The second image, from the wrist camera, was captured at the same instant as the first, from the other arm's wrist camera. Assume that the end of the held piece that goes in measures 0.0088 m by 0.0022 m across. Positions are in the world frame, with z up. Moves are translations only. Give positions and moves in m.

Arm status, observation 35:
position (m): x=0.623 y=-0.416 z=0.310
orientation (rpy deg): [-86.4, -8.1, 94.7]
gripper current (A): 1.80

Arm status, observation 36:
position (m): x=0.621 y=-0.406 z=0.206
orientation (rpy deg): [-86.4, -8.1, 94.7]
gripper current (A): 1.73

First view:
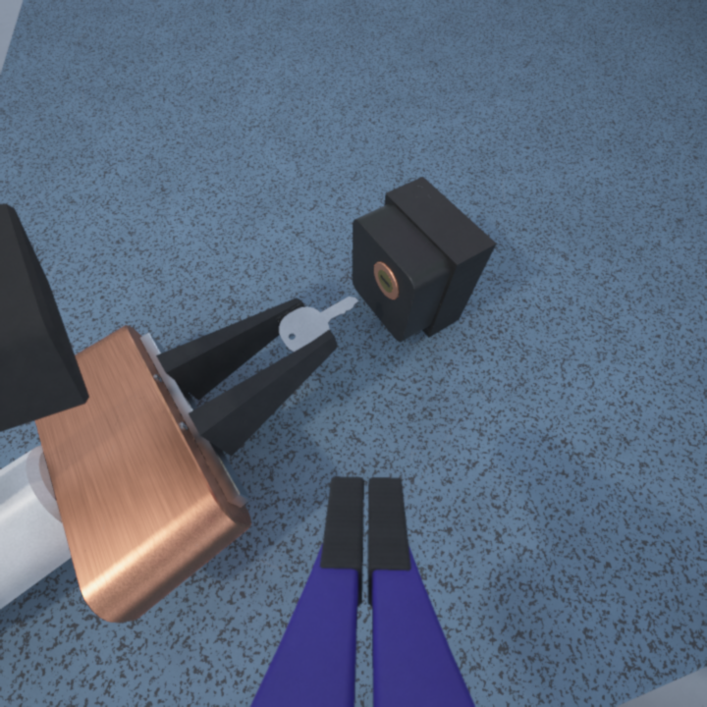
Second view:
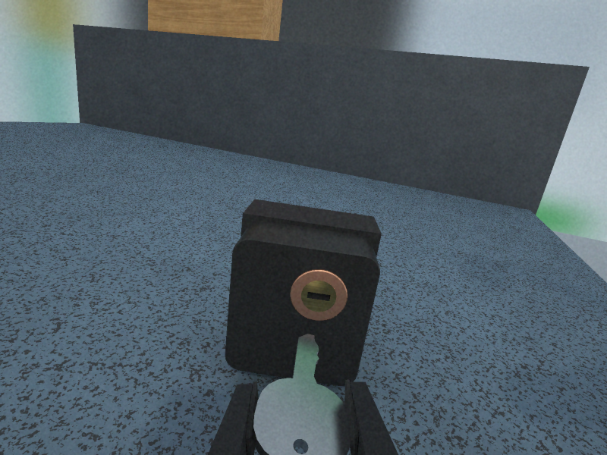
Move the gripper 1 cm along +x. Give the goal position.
x=0.631 y=-0.406 z=0.206

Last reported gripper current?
1.73 A

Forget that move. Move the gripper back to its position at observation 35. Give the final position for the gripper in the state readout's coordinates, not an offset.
x=0.623 y=-0.416 z=0.310
